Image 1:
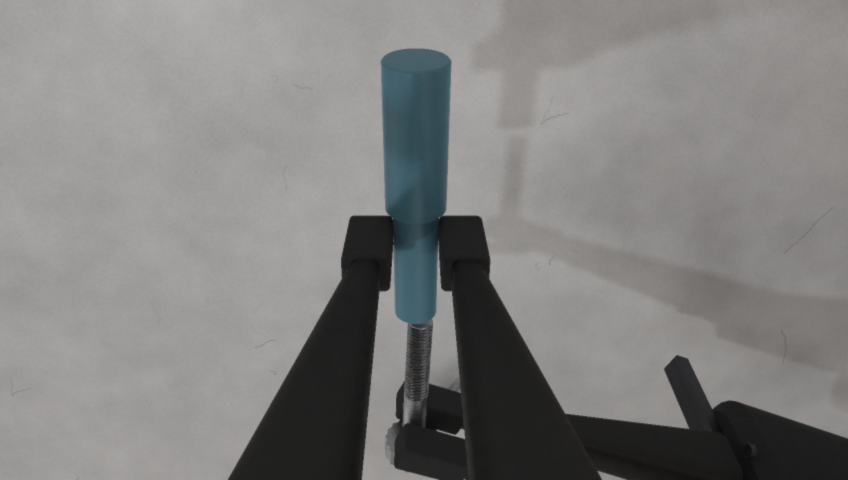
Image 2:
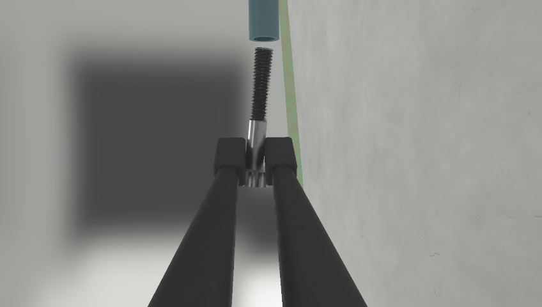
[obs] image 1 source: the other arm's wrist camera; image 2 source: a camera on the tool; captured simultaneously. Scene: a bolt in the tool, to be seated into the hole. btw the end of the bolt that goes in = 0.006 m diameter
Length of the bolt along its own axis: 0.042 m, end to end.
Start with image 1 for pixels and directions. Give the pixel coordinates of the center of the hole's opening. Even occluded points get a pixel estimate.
x=415, y=309

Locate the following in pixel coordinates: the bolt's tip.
x=420, y=320

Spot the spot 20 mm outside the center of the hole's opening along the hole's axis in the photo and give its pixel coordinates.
x=415, y=372

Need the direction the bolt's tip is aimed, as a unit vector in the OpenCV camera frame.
[0.05, -0.87, -0.49]

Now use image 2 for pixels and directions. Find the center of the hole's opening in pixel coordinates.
x=264, y=39

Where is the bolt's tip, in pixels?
x=264, y=48

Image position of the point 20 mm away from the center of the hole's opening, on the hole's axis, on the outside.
x=264, y=104

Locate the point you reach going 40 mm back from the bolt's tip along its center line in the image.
x=253, y=176

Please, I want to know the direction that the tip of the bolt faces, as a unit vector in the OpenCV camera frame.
[0.09, -0.99, -0.12]

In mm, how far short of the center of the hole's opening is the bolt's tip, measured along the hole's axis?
3.2 mm

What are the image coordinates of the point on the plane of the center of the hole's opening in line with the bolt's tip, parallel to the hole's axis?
x=264, y=38

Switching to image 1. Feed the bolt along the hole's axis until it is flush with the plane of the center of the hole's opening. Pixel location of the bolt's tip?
x=420, y=310

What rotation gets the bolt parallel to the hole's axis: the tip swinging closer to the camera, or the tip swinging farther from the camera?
Closer

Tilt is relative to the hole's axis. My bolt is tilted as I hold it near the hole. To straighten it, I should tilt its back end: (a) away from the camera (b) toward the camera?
a

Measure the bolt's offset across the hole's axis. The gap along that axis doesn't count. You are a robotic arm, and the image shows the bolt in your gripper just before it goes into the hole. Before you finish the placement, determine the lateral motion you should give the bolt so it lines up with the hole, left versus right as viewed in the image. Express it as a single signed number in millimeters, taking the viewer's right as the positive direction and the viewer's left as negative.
-1.2 mm

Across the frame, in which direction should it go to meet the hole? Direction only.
left

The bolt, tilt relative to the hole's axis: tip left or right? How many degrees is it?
Right, 2.6°

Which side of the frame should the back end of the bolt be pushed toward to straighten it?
Right

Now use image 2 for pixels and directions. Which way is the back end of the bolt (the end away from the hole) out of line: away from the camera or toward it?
Away from the camera

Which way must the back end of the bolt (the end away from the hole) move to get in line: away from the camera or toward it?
Toward it
